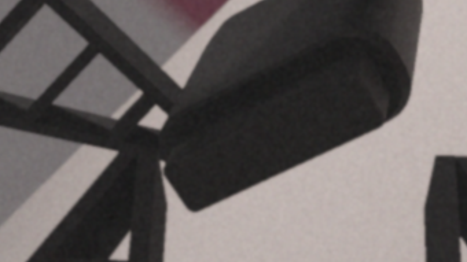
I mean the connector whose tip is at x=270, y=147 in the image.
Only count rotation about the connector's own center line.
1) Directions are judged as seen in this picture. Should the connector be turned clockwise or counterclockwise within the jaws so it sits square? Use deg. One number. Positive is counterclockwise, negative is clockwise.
15
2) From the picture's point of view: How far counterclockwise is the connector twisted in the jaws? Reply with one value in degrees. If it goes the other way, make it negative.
-15
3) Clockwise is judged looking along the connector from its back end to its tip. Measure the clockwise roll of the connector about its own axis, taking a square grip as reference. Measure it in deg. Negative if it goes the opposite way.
-15
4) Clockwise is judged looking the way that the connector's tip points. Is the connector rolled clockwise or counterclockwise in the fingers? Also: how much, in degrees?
counterclockwise, 15°
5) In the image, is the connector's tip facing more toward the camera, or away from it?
toward
